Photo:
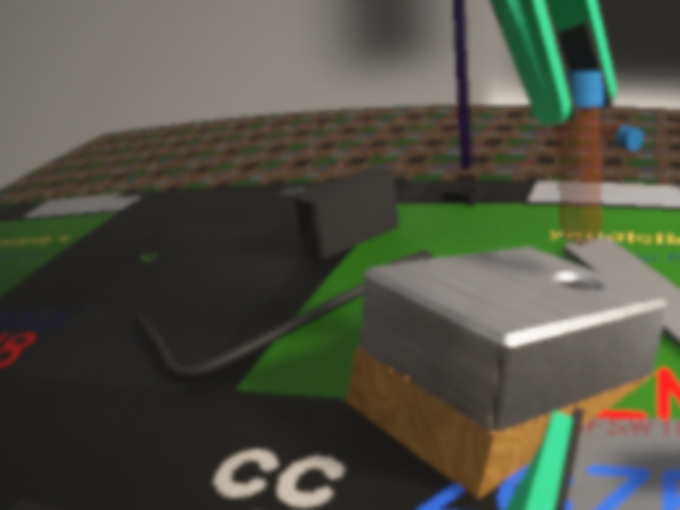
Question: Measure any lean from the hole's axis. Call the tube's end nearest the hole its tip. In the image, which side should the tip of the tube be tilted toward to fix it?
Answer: Left

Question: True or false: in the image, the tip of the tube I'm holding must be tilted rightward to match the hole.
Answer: False
